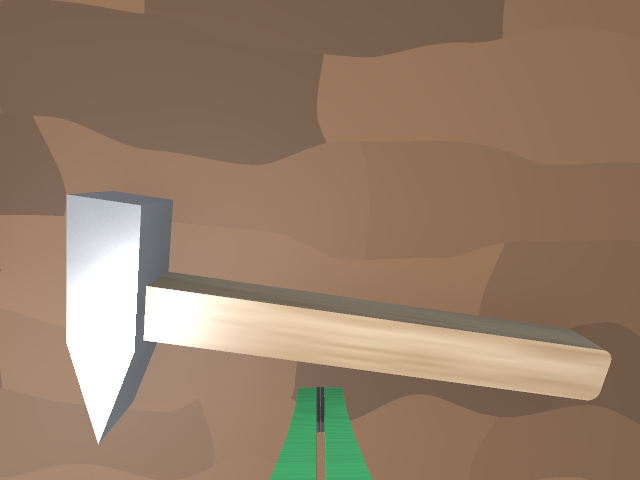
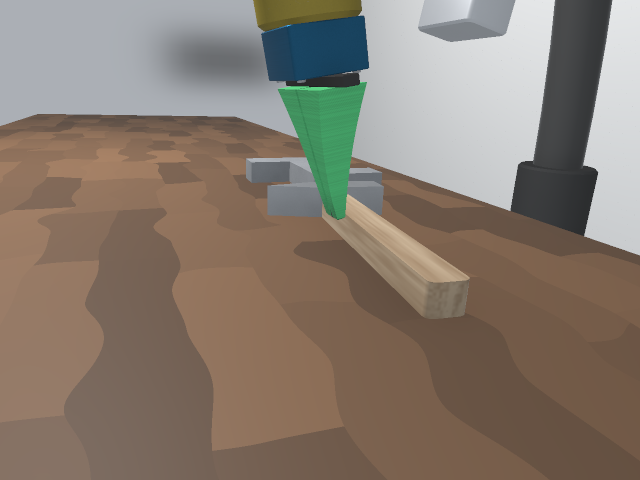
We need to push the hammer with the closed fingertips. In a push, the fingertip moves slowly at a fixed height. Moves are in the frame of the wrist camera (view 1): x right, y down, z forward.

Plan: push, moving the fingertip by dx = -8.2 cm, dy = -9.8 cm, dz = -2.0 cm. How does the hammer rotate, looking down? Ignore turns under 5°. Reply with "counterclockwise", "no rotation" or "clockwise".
counterclockwise

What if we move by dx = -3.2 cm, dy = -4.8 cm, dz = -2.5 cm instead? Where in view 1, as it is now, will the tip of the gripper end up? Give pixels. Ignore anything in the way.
(220, 276)

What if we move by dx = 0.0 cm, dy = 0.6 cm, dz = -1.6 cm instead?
(320, 430)

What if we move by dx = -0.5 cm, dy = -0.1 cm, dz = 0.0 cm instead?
(306, 389)

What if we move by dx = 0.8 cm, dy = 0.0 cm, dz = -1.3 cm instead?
(343, 408)
